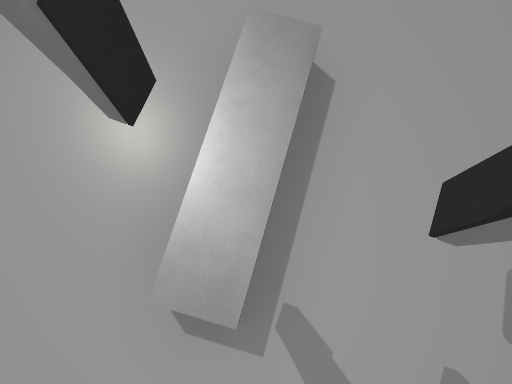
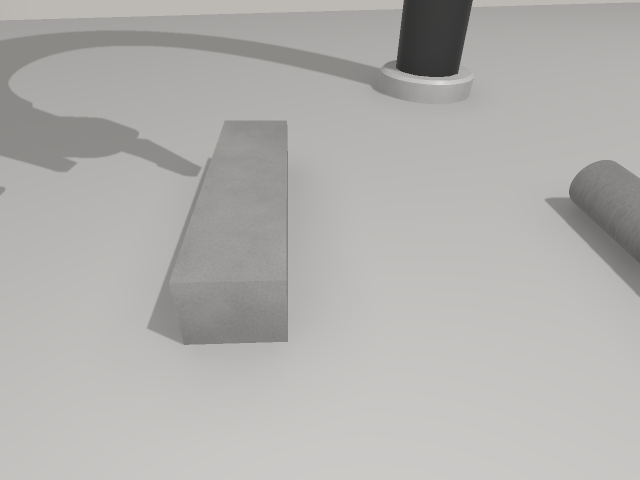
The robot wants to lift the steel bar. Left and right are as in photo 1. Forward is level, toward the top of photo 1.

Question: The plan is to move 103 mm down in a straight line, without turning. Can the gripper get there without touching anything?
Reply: No.
